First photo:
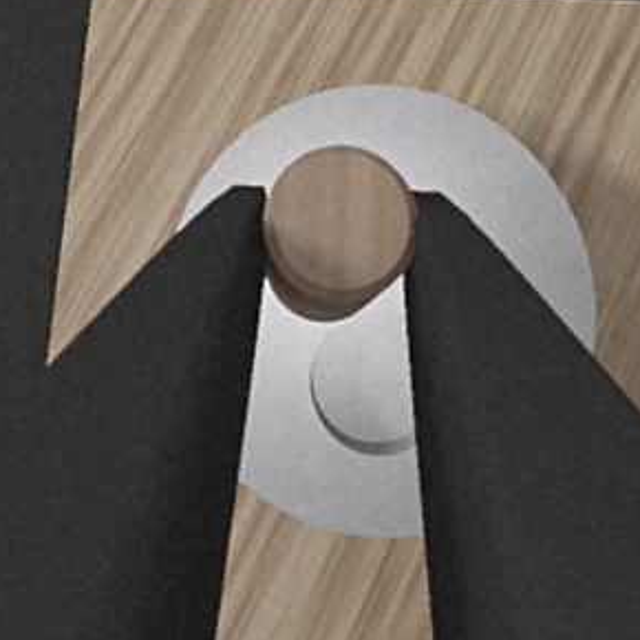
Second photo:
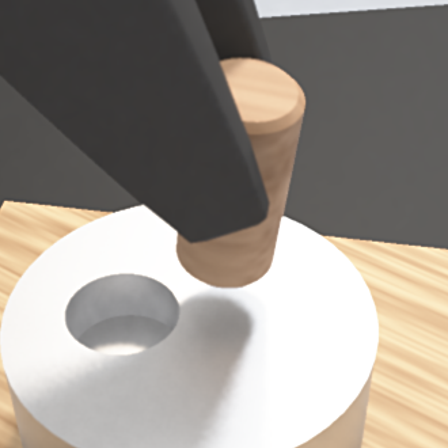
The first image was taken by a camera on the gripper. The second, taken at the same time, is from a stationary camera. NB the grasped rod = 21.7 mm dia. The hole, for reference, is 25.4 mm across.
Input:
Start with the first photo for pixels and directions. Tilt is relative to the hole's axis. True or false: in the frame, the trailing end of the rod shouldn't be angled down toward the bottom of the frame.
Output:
False
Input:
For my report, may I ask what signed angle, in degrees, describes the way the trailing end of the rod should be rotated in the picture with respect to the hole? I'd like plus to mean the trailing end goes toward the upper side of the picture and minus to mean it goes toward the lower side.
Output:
-6.5°
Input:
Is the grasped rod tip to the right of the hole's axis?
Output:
no
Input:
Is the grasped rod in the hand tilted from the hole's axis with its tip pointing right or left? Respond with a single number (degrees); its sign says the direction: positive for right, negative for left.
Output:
-3.9
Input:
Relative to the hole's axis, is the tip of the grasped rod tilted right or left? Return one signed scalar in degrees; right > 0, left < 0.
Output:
-3.9
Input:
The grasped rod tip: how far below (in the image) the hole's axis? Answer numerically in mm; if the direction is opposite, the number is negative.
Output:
-21
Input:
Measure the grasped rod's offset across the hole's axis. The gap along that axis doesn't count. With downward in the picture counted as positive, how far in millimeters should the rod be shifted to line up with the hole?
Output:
+21 mm
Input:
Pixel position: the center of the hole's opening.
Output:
(378, 381)
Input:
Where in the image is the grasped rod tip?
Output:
(323, 260)
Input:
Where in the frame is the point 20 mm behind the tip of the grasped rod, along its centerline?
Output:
(330, 245)
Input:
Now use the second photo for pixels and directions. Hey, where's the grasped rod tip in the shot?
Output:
(224, 256)
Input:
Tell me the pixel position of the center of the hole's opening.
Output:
(122, 312)
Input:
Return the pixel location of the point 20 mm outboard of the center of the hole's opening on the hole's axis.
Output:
(115, 243)
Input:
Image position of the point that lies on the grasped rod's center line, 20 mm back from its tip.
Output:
(234, 189)
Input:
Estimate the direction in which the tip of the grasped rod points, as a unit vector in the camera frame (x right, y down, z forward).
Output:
[-0.11, 0.64, 0.76]
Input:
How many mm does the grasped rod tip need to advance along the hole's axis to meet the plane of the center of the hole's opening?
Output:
10 mm
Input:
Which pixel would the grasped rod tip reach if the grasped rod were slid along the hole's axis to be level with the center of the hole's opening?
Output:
(224, 288)
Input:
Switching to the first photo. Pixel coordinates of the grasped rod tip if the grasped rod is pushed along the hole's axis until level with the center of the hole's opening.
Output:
(324, 261)
